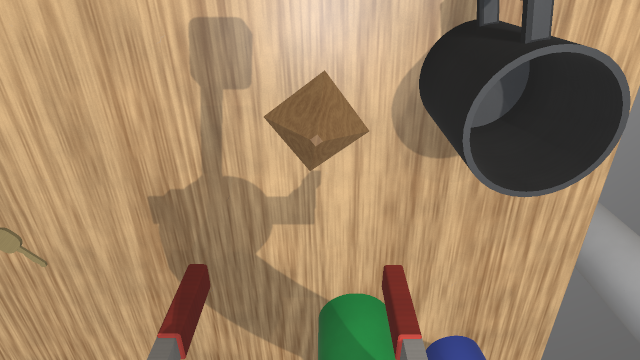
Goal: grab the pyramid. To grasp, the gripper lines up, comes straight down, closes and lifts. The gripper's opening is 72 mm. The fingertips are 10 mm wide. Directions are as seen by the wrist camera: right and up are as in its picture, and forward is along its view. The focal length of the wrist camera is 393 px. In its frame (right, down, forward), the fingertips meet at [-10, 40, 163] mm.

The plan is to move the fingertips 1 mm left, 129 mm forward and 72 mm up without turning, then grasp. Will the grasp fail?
Yes.
